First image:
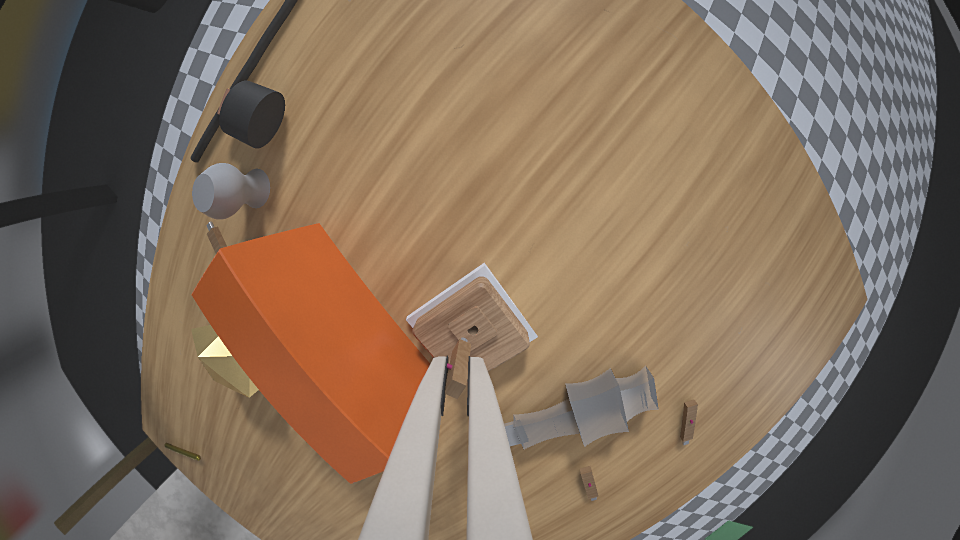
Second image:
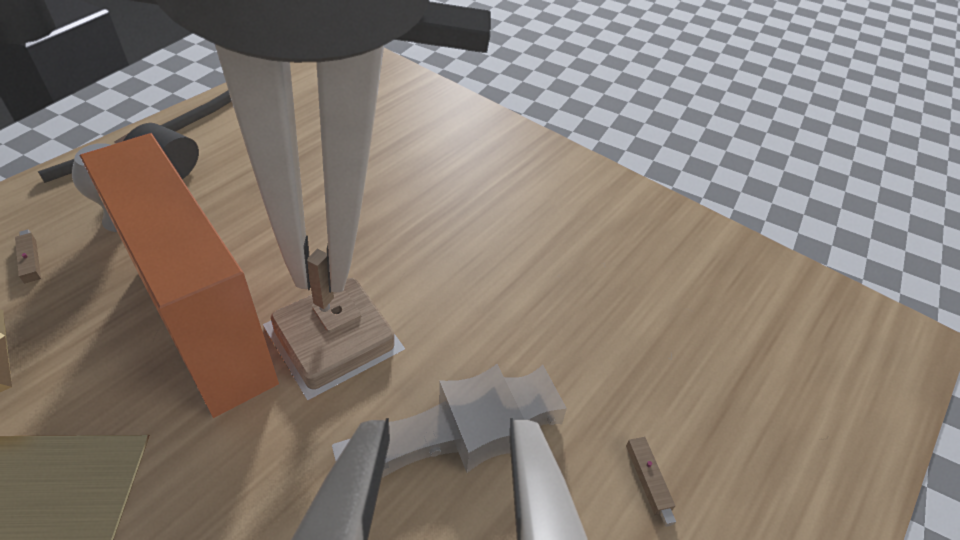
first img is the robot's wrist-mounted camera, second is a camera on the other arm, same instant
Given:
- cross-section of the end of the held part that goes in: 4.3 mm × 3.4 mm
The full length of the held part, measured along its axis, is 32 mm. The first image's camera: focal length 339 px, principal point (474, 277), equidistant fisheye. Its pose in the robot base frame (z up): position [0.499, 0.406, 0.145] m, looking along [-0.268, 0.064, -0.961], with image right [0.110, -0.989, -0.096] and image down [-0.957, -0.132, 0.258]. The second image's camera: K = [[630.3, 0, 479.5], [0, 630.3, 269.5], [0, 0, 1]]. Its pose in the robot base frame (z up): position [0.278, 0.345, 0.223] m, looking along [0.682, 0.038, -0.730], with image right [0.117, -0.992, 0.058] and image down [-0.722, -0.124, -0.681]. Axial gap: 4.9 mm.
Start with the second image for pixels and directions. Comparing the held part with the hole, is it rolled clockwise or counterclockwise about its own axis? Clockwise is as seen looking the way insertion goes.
Counterclockwise

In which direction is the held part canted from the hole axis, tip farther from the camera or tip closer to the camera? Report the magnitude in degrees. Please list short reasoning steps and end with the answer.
If it were straight, the held part would be seen about 36° from end-on
It's seen about 36° from end-on
Its back end leans 36 - 36 = 0°
=> 0°

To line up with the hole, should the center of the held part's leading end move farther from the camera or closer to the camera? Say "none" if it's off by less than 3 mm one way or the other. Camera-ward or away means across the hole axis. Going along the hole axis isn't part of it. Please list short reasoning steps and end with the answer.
The second image: tip at (324, 307), hole at (336, 309)
The first image: tip at (462, 341), hole at (472, 330)
Let g be the gap along the axis, d the offset away from the second image's camera, and s the offset to the right in the second image
s ≈ -4.6 mm
In the second image it looks 1.4 mm out along the axis: 0.58 g + 0.81 d + 0.01 s = 1.4
In the first image it looks 5.2 mm out along the axis: 0.47 g - 0.83 d - 0.32 s = 5.2
Solving: g = 4.9 mm, d = -1.7 mm
=> none
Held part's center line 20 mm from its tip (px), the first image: (458, 368)
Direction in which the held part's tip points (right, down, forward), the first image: [0.05, -0.32, 0.95]
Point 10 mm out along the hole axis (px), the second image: (334, 295)
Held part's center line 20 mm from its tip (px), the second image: (320, 277)
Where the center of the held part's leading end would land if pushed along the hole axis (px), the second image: (325, 314)
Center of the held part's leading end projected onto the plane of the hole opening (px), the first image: (463, 336)
